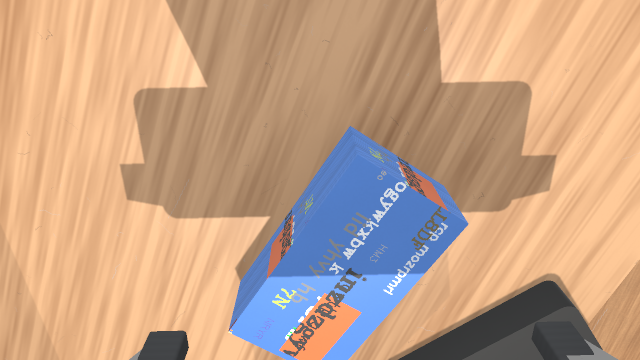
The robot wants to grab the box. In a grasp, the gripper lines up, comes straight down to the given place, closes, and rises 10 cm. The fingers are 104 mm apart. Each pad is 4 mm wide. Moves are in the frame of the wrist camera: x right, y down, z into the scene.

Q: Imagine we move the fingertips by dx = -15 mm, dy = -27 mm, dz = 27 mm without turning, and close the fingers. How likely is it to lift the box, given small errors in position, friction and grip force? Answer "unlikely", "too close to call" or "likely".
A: too close to call
